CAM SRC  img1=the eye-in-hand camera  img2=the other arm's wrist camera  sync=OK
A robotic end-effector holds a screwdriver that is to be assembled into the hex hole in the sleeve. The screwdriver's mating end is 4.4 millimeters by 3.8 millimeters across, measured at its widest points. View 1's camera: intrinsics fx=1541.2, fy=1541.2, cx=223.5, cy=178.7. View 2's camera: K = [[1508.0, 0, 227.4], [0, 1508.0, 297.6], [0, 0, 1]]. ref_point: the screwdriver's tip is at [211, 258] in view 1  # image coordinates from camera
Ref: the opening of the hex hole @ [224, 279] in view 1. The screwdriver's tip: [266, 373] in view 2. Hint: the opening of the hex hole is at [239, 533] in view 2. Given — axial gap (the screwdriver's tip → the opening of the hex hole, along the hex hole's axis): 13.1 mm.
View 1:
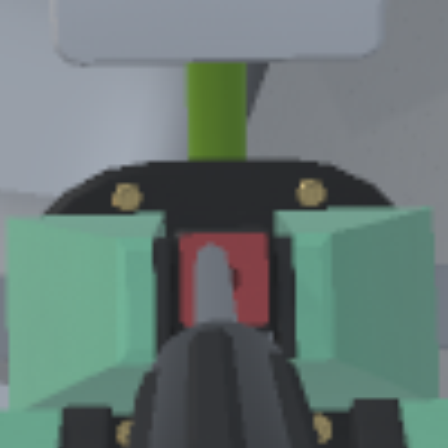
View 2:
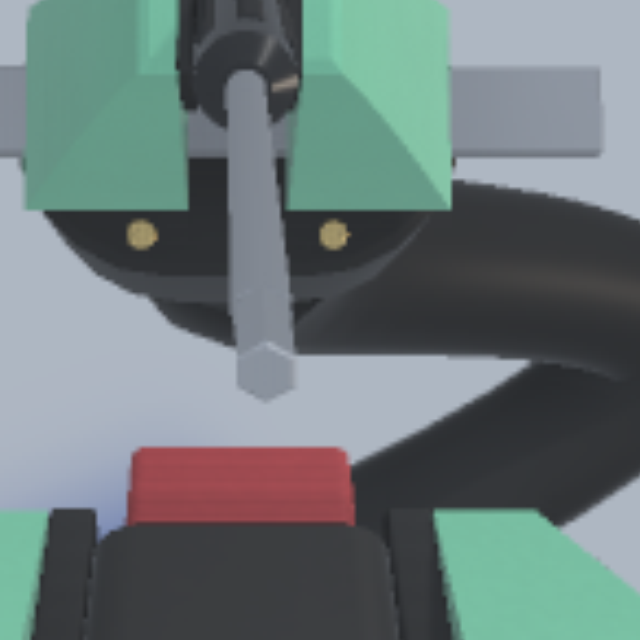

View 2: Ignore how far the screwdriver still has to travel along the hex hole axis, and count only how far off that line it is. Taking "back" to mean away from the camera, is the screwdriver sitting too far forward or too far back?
too far forward

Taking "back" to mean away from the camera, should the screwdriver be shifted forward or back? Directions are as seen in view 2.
back

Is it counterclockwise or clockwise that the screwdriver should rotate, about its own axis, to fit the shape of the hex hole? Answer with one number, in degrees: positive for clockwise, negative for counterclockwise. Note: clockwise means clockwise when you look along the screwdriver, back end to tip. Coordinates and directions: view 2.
0

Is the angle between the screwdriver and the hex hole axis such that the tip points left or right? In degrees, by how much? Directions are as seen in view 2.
right, 1 degree

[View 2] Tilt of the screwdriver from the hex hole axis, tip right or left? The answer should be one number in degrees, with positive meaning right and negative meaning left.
1

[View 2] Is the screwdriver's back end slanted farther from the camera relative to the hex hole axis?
yes
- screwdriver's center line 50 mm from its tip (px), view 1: [215, 326]
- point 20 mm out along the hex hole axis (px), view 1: [225, 270]
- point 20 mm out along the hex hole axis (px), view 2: [237, 337]
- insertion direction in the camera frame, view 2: [0.00, 0.54, -0.84]
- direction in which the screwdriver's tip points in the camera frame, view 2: [0.01, 0.37, -0.93]
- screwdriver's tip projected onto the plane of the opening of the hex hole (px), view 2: [271, 507]
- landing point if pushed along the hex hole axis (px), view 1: [211, 265]

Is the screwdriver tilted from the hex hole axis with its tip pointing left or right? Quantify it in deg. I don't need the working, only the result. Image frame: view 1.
left, 1 degree
